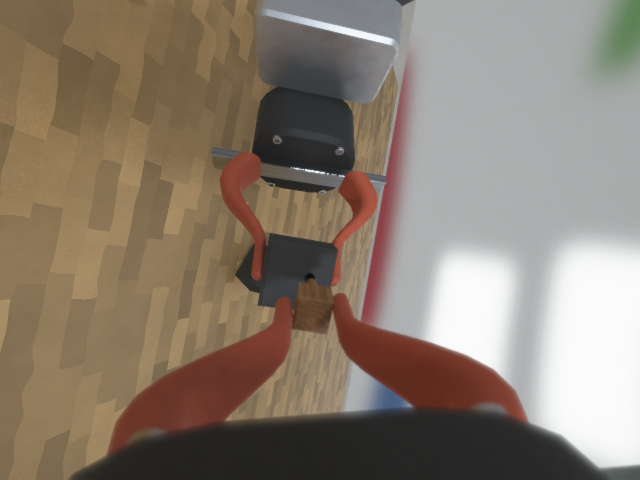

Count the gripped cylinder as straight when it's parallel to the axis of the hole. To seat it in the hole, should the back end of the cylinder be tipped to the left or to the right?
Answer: right
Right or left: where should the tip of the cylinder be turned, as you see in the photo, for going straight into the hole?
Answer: left
